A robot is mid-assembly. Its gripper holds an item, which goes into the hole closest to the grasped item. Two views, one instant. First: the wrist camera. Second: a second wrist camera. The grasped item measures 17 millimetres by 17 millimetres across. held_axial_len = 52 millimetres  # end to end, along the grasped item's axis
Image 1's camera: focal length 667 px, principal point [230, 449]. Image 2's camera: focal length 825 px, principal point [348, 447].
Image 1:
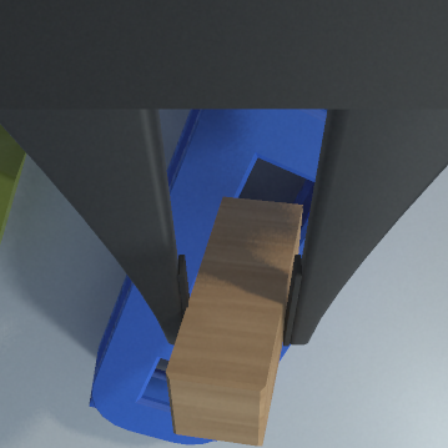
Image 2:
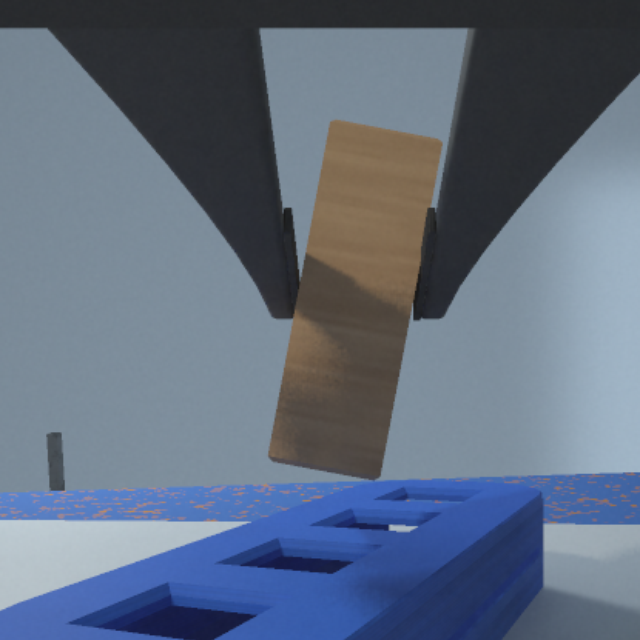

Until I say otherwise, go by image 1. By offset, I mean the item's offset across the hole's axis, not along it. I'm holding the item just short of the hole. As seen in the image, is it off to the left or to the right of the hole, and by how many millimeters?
To the left, 3.6 mm
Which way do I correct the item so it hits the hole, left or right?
right
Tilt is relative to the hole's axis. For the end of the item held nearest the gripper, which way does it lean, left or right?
left
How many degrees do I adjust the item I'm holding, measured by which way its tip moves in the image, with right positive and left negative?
-13°
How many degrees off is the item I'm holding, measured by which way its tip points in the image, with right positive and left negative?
13°
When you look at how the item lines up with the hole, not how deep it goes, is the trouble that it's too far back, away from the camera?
No
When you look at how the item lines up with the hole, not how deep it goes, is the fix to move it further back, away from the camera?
Yes
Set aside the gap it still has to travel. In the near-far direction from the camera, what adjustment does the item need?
Move it farther from the camera.
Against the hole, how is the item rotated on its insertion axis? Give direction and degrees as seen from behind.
Anticlockwise 24°
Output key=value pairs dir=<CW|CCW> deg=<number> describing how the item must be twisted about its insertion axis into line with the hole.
dir=CW deg=24
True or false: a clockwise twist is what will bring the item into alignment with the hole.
True
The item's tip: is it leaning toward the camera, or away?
toward
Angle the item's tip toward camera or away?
away
